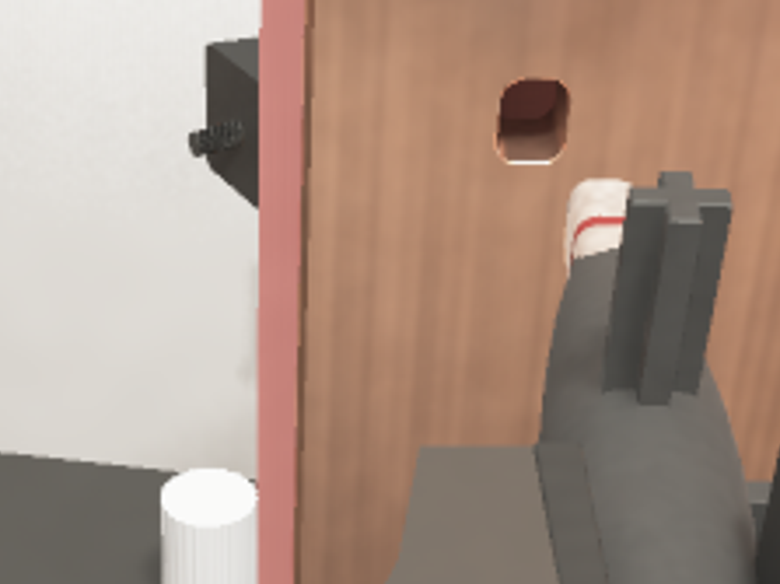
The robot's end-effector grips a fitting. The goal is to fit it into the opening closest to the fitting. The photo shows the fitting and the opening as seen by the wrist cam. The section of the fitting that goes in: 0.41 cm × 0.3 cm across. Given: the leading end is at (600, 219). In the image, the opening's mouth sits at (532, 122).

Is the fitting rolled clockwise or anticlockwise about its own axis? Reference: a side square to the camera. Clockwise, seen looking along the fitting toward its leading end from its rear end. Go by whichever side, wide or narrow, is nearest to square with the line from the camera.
clockwise
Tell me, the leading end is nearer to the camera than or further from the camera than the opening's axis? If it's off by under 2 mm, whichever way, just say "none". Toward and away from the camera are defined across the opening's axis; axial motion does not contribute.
none
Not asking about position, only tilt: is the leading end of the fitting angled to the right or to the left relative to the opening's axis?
right
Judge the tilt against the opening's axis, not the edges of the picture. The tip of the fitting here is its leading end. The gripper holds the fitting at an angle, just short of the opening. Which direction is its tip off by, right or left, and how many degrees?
Right, 2.1 degrees
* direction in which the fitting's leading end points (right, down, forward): [0.05, -0.69, 0.72]
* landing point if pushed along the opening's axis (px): (577, 109)
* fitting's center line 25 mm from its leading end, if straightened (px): (677, 579)
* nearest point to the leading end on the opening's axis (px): (552, 233)
